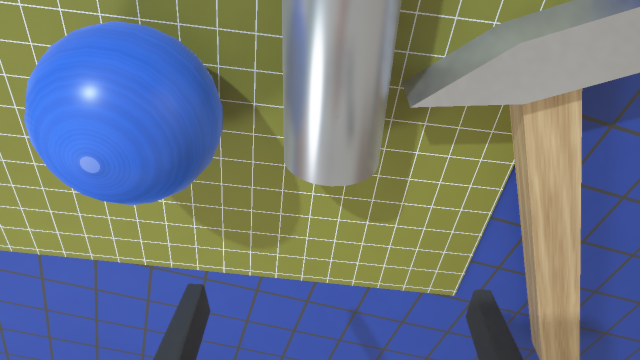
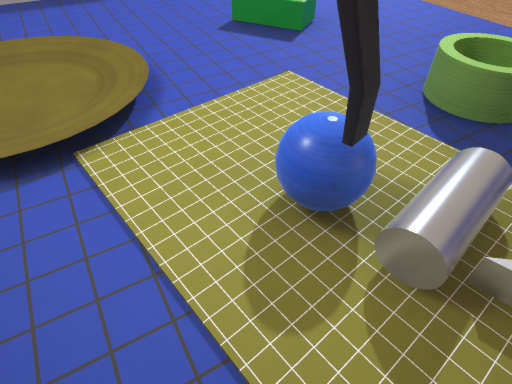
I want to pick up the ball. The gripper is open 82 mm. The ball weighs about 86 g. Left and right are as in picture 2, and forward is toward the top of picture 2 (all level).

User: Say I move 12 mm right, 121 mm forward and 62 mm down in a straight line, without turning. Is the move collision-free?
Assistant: No.
